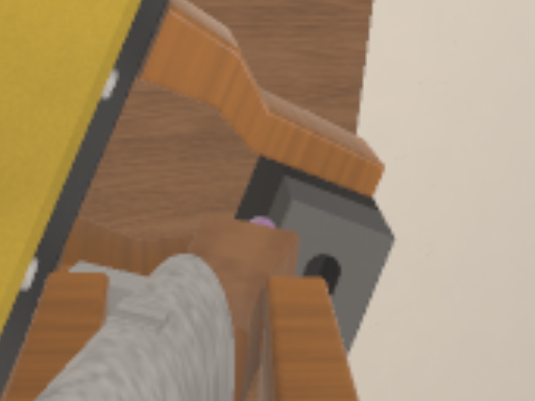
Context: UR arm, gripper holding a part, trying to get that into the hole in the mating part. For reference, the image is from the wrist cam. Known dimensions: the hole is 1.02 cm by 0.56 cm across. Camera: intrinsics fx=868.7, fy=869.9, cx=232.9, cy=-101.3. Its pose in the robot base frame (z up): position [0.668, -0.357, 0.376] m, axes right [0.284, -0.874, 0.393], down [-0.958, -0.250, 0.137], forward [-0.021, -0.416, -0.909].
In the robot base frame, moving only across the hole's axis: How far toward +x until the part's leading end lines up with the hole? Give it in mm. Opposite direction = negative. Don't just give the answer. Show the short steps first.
Move to the right ≈ 6.9 mm, along [0.51, -0.80, 0.31]
Move further from the camera ≈ 19.4 mm, along [-0.86, -0.47, 0.18]
x: 6.9 × 0.51 + 19.4 × -0.86 = -13.2 mm
Answer: -13.2
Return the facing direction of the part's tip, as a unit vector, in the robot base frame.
[-0.02, -0.63, -0.78]
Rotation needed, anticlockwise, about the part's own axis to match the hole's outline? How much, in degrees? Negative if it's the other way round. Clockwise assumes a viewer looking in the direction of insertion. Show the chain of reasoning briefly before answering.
Across its tip, its midline runs from (247, 244) to (274, 250)
Matched to the hole, that would run from (248, 241) to (273, 254)
So it's rolled about 15° anticlockwise
Answer: -15
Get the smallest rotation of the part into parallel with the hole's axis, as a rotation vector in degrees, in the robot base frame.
[17, -1, 0]
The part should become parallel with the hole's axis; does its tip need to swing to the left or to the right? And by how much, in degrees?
Left, 14°
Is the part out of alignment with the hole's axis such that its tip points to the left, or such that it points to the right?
Right
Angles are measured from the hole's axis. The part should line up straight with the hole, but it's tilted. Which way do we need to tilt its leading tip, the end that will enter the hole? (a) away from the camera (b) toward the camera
b
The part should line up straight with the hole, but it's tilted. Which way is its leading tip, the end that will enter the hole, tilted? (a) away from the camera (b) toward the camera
a
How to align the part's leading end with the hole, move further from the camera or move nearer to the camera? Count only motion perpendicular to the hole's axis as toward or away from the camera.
Further
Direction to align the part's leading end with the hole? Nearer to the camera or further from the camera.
Further
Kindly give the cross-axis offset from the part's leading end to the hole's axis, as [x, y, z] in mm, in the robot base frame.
[-13.3, -14.7, 5.7]
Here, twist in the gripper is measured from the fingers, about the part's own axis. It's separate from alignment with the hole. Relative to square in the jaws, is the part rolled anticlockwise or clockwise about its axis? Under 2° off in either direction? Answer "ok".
Clockwise
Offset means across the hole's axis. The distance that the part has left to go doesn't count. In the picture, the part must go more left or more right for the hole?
More right
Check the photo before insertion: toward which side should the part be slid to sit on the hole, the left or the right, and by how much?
The right, 6.9 mm
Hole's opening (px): (317, 284)
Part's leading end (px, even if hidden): (260, 247)
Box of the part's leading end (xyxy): [245, 218, 276, 277]
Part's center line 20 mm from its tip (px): (224, 305)
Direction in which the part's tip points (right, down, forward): [0.24, 0.06, 0.97]
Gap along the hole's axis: 24.4 mm
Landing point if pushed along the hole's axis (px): (248, 182)
